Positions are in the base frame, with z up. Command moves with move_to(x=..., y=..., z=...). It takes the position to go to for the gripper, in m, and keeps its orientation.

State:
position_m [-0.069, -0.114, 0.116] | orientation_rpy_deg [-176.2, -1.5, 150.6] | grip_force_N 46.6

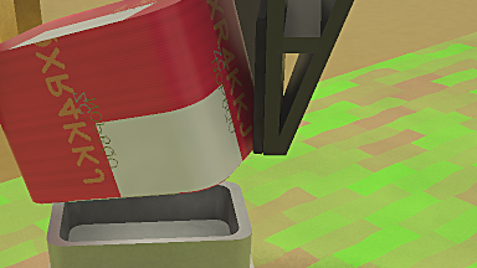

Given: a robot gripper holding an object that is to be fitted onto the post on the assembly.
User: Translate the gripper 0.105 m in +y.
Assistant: move_to(x=-0.069, y=-0.009, z=0.116)
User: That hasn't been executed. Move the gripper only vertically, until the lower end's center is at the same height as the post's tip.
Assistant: move_to(x=-0.069, y=-0.114, z=0.106)
